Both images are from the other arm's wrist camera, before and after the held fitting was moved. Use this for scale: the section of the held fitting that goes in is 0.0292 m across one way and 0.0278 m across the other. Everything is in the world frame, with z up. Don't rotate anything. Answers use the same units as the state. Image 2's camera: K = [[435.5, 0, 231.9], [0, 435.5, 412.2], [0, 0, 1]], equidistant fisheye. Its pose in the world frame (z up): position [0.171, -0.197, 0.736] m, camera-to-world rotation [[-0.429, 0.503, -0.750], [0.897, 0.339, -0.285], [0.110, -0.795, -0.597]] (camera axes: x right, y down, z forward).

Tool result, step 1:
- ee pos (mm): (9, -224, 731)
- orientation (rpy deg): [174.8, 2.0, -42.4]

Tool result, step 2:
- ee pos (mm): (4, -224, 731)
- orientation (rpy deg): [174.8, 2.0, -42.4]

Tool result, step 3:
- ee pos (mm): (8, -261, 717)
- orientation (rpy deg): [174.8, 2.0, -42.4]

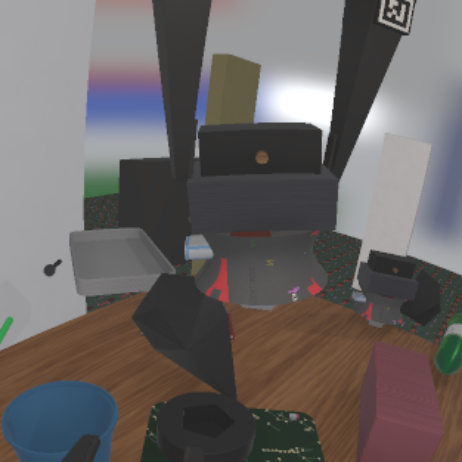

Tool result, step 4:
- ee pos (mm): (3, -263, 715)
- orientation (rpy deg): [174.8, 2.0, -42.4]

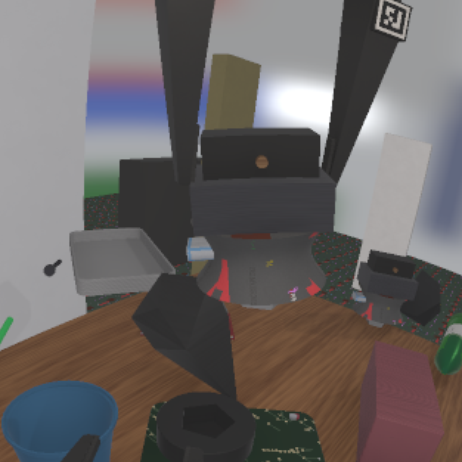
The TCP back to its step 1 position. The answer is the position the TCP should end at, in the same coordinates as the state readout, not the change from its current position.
(9, -224, 731)
